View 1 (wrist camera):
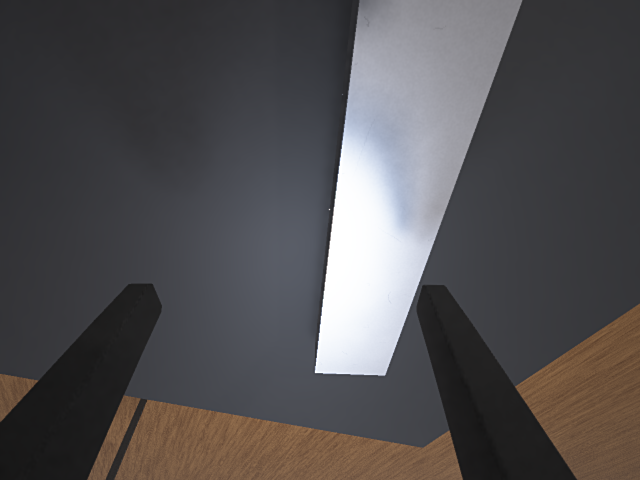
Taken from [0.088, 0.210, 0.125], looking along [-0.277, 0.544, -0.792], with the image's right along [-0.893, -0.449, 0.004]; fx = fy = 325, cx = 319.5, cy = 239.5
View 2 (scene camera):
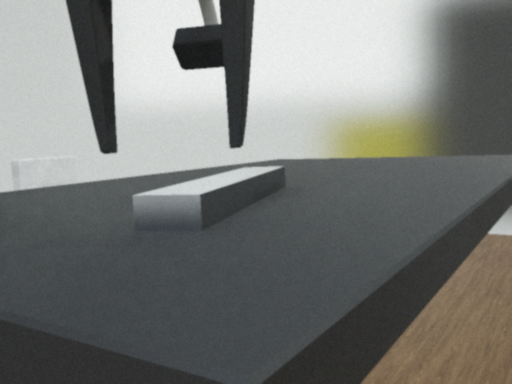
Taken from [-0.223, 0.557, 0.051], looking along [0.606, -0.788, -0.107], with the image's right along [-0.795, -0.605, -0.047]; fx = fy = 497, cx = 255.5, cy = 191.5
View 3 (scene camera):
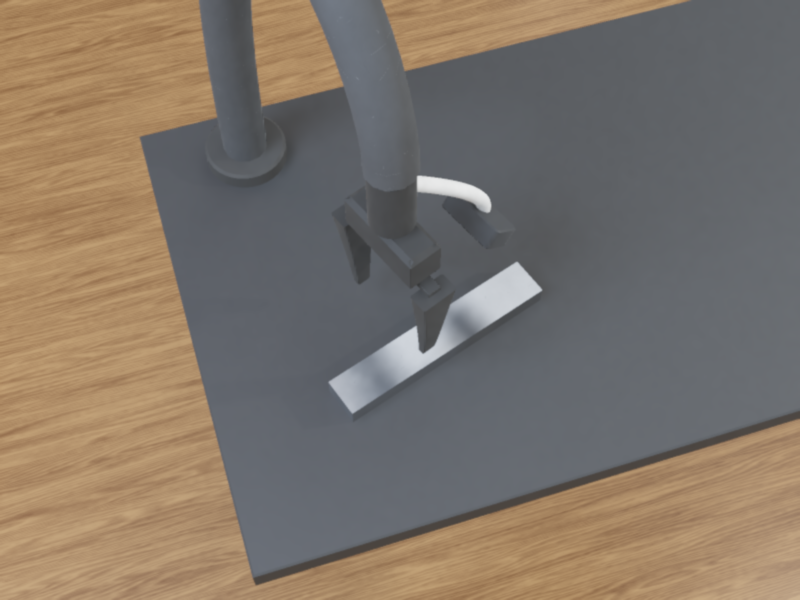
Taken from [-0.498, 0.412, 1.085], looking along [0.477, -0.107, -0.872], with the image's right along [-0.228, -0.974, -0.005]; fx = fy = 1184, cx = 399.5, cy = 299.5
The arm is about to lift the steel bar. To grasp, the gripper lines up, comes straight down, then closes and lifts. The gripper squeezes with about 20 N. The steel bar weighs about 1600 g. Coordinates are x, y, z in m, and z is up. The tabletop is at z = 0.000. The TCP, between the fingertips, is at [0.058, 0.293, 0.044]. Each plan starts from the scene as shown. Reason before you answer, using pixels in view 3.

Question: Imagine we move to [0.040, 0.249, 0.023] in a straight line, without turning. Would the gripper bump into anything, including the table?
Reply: Path of the gripper's tip: [393, 313] to [440, 330]
Height above the table: 0.044 m to 0.023 m
Nothing is in the way.
Answer: No

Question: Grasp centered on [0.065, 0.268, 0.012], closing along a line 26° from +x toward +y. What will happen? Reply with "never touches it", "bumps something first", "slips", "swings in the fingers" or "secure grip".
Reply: Open fingertips: [388, 286] and [446, 349]
Their height above the table: 0.012 m
Way in: a finger hits the steel bar at [442, 349].
Answer: bumps something first
